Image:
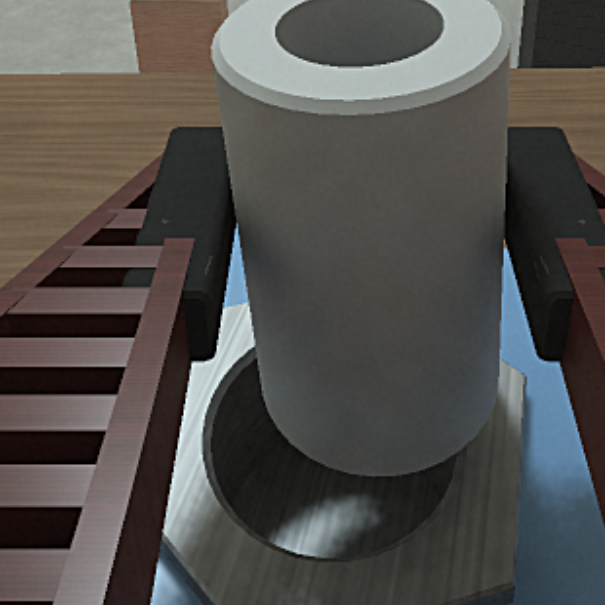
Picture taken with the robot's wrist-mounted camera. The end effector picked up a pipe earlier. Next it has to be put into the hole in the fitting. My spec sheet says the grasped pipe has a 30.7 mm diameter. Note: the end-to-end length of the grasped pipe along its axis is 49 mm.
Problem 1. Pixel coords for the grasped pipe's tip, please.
[378, 363]
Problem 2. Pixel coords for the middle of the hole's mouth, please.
[334, 424]
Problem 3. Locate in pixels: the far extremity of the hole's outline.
[336, 326]
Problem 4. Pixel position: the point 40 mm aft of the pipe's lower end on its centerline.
[363, 101]
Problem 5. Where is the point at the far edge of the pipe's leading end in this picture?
[375, 276]
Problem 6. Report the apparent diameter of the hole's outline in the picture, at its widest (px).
248 px
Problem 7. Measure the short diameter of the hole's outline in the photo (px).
224 px
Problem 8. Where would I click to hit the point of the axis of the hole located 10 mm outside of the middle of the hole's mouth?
[332, 369]
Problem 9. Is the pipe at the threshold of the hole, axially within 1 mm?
no
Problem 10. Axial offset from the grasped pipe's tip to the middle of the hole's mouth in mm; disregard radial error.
5.7 mm
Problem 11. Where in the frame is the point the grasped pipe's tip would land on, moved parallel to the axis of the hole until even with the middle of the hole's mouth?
[378, 393]
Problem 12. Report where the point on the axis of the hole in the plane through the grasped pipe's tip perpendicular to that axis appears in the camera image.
[333, 393]
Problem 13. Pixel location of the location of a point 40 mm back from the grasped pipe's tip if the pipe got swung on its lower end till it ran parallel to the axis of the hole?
[381, 102]
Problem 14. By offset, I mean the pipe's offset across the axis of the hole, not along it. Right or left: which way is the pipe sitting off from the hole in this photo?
right
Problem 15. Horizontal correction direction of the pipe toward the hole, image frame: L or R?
L
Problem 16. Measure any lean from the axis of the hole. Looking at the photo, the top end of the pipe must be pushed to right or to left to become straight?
right
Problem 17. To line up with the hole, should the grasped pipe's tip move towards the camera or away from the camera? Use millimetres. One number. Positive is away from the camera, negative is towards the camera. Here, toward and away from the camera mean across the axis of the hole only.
-4.6
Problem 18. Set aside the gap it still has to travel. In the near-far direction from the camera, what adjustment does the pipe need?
Move it nearer the camera.
